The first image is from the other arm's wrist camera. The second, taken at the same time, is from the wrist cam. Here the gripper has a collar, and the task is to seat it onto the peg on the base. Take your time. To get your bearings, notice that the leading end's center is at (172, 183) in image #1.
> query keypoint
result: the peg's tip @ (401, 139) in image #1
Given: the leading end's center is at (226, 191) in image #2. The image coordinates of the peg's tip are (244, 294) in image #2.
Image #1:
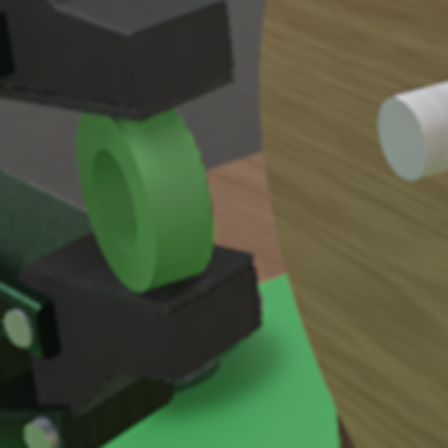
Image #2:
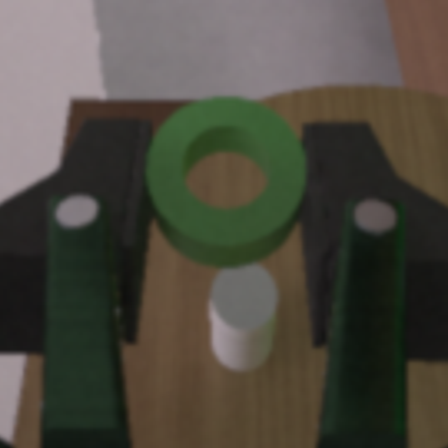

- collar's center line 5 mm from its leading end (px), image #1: (131, 195)
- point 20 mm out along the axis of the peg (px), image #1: (261, 179)
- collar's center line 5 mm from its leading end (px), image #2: (226, 173)
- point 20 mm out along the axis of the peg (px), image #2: (246, 239)
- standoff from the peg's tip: 31.7 mm
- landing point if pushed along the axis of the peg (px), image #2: (225, 286)
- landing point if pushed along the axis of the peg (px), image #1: (405, 118)

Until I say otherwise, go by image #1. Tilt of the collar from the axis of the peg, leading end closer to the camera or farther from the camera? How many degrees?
0°

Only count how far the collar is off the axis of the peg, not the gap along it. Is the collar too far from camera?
No

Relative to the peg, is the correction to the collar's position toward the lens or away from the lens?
Away from the lens

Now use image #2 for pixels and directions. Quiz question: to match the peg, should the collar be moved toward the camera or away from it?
Toward it

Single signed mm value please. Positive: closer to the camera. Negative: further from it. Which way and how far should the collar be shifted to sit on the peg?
1.2
